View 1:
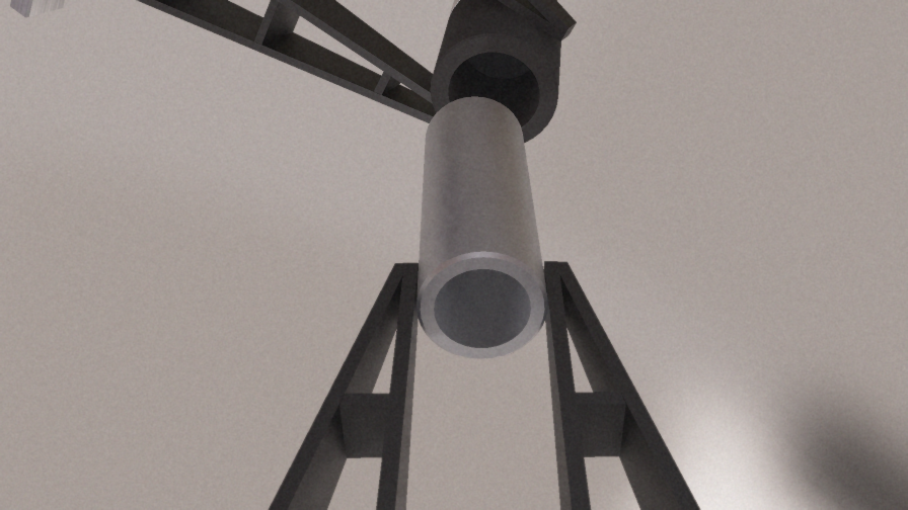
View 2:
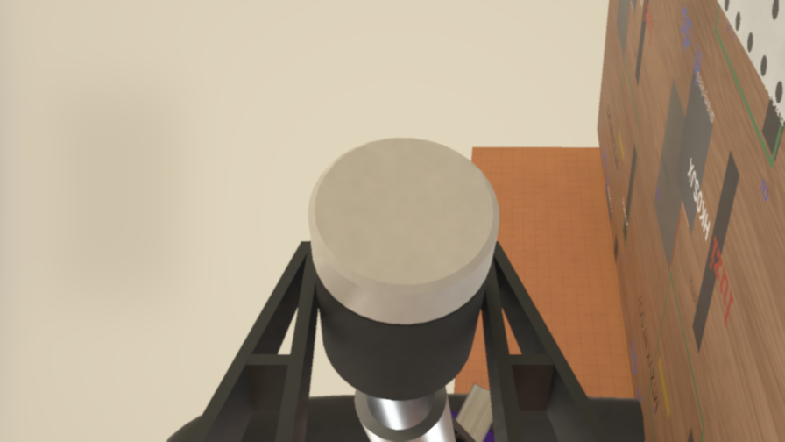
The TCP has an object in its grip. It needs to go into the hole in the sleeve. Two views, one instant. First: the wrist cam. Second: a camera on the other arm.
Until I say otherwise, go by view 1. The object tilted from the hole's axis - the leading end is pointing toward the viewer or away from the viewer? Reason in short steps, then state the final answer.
Leading end at (474, 142)
30 mm back along its center line: (478, 230)
If it were straight, that would be at (454, 245)
The difference has a component of 17.1 px toward the viewer
At about 5.44 px/mm, that's 17.1 / 5.44 = 3.1 mm
Its tail end leans asin(3.1 / 30) = 6° that way, so its leading end points away from the viewer
Answer: Away
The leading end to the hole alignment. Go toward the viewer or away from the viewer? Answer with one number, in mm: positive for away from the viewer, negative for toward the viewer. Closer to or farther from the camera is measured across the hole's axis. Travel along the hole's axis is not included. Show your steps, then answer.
View 1: leading end at (474, 142), hole at (493, 94)
View 2: leading end at (400, 395), hole at (397, 329)
Let g be the gap along the axis, d the offset away from view 1's camera, and s the offset to the right in view 1
s ≈ -2.0 mm
In view 1 it looks 8.7 mm out along the axis: 0.47 g + 0.88 d + 0.01 s = 8.7
In view 2 it looks 11.9 mm out along the axis: 0.45 g - 0.24 d - 0.86 s = 11.9
Solving: g = 21.7 mm, d = -1.7 mm
Answer: 1.7
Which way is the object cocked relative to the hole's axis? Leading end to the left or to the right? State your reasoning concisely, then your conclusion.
Leading end at (474, 142)
30 mm back along its center line: (478, 230)
If it were straight, that would be at (454, 245)
The difference has a component of 20.7 px to the right
At about 6.79 px/mm, that's 20.7 / 6.79 = 3.0 mm
Its tail end leans asin(3.0 / 30) = 6° that way, so its leading end points to the left
Answer: Left
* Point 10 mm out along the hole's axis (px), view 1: (489, 119)
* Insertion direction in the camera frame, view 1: [0.11, -0.60, 0.79]
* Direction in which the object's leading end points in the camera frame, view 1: [-0.01, -0.53, 0.85]
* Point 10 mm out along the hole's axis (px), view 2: (396, 356)
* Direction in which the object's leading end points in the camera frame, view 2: [-0.11, -0.51, -0.86]
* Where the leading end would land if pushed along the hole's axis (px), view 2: (403, 343)
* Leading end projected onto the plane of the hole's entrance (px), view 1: (485, 84)
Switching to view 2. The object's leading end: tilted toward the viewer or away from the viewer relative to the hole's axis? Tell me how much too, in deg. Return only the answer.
Toward, 4°
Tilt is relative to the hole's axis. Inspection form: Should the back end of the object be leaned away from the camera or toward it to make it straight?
The back end should be leaned 4° toward the camera.
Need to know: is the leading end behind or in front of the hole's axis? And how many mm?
In front, 2.4 mm
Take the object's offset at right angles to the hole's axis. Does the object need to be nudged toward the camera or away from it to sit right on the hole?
Away from it
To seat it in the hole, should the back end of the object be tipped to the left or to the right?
left
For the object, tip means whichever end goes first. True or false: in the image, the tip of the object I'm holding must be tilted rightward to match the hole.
True
